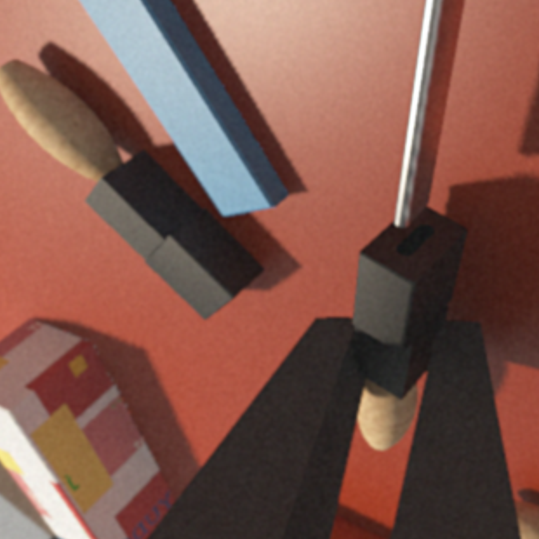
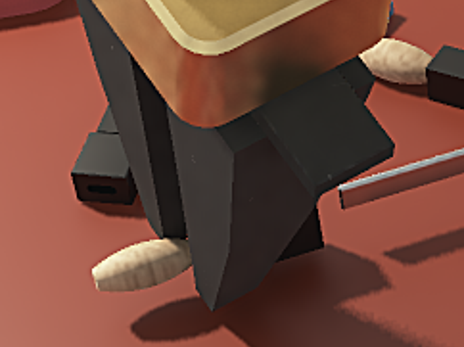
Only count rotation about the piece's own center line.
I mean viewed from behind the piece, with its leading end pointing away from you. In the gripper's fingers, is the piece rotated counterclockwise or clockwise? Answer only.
counterclockwise
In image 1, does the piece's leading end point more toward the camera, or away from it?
toward
